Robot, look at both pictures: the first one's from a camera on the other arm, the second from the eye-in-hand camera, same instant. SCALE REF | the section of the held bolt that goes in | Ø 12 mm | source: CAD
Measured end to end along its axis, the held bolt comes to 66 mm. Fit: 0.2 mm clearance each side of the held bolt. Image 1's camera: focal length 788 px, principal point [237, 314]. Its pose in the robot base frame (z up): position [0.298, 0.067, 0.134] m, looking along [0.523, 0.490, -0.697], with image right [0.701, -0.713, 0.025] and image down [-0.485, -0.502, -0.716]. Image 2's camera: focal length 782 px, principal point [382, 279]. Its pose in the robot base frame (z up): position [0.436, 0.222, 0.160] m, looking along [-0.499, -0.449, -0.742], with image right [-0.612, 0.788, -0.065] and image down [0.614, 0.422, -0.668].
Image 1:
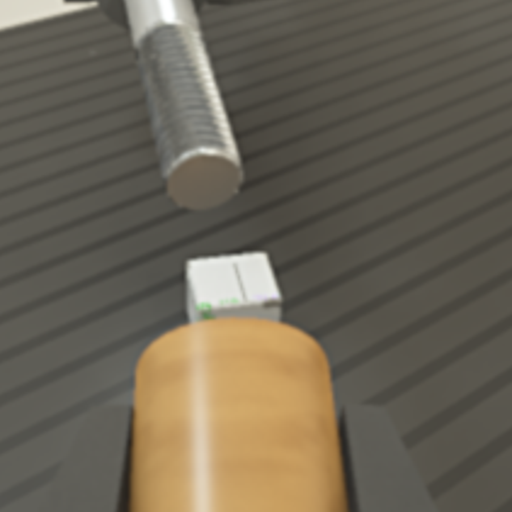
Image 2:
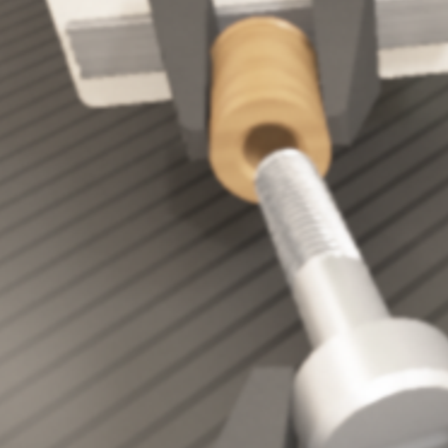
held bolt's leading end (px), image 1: [204, 182]
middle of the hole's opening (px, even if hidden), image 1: [232, 376]
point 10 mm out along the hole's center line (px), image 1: [229, 317]
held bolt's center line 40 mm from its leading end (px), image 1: [164, 26]
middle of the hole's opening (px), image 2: [271, 153]
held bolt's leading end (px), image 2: [285, 178]
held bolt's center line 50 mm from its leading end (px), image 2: [363, 359]
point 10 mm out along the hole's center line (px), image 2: [273, 177]
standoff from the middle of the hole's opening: 27.1 mm
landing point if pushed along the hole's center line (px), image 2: [278, 109]
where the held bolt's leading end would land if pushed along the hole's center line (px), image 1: [208, 332]
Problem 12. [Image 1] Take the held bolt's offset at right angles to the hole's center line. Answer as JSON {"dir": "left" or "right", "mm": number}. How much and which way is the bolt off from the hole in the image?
{"dir": "left", "mm": 3.0}
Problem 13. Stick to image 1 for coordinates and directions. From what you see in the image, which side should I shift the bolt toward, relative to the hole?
The right
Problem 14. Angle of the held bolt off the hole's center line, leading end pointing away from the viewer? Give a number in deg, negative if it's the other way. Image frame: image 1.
1
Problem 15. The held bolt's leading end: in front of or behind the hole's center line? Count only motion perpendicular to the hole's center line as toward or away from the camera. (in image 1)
in front
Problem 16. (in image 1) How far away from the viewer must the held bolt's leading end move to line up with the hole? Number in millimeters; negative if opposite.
10.1
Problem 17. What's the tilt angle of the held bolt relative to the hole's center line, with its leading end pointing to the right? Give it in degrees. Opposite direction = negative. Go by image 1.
9
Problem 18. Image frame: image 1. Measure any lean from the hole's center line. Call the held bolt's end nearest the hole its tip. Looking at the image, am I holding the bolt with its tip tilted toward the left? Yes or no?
No
